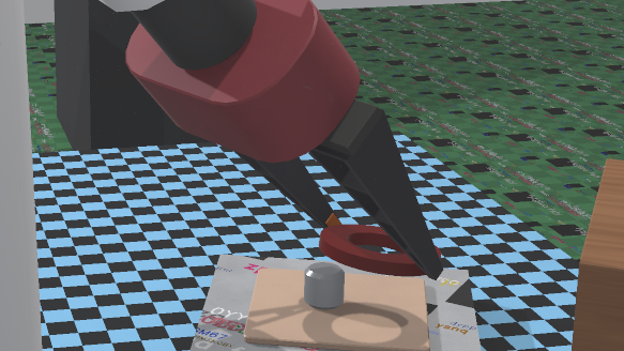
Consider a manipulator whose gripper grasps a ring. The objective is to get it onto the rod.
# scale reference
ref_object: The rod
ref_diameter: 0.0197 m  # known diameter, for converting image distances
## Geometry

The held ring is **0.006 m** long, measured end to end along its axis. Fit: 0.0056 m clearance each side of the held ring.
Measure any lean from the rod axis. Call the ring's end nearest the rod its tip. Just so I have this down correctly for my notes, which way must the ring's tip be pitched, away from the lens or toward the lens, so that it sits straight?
Away
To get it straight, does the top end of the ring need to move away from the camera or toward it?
Toward
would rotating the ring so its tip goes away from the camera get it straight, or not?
yes
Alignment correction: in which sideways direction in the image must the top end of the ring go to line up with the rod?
Left
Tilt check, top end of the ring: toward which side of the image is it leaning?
Right
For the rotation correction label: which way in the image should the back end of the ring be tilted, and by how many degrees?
Left, 6°
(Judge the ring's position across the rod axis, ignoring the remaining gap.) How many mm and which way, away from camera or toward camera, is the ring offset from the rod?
24 mm toward the camera.
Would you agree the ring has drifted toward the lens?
Yes
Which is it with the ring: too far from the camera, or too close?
Too close to the camera, 24 mm.
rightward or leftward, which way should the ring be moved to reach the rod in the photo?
leftward
